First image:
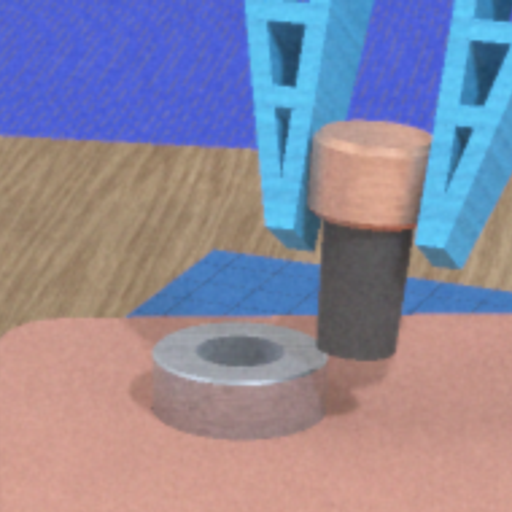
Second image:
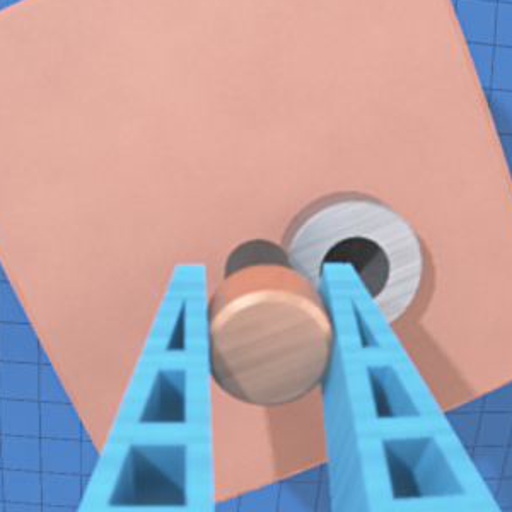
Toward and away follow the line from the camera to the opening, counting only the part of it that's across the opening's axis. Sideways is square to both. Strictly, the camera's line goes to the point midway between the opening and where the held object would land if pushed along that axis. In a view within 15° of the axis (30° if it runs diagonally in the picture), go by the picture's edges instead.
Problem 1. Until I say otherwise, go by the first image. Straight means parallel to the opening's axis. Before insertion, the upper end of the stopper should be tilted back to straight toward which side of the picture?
Left

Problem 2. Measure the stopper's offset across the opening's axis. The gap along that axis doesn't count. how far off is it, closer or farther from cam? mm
closer, 6.4 mm

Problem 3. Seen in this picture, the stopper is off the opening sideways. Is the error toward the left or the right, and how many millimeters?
Toward the right, 15.8 mm

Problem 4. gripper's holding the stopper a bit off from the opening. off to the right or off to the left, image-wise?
to the right

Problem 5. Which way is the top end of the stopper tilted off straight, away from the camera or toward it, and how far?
Away from the camera, 3 degrees

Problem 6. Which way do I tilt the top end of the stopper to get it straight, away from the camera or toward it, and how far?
Toward the camera, 3 degrees

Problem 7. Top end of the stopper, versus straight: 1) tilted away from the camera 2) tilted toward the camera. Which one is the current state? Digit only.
1
